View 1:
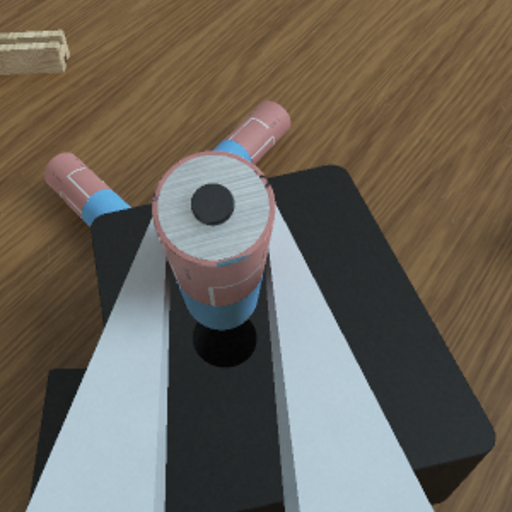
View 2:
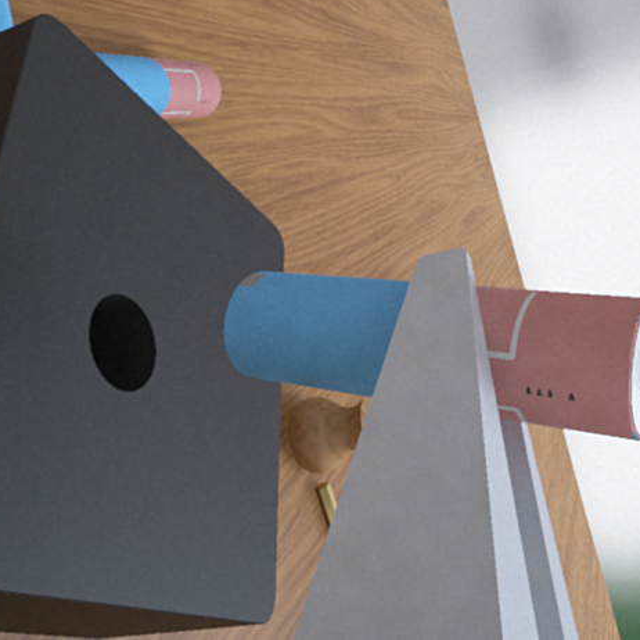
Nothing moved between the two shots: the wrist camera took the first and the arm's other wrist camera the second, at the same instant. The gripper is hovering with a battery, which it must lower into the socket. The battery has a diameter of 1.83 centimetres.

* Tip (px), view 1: [220, 292]
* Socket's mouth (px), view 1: [224, 337]
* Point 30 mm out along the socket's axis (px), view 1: [220, 281]
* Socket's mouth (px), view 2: [124, 342]
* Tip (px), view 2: [259, 324]
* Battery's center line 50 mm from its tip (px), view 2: [536, 356]
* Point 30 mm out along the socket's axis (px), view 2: [262, 308]
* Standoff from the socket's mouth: 30 mm
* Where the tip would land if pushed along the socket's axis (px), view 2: [119, 357]
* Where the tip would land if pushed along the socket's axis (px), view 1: [224, 348]

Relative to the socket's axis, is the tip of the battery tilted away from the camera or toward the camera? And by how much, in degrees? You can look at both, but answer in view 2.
Away, 14°

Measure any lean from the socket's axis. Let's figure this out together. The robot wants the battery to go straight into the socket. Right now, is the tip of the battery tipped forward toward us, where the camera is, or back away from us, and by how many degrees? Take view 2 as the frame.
Back away from us, 14 degrees.

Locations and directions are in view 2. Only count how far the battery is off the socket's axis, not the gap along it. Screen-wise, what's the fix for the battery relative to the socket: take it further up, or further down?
Take it further up on the screen.

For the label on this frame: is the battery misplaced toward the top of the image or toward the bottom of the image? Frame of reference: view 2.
Bottom

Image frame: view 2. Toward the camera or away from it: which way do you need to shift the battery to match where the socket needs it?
Away

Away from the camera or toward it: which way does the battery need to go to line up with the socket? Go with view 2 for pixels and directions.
away

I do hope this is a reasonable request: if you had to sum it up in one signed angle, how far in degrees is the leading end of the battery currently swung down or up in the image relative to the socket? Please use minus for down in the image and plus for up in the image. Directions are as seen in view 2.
+15°
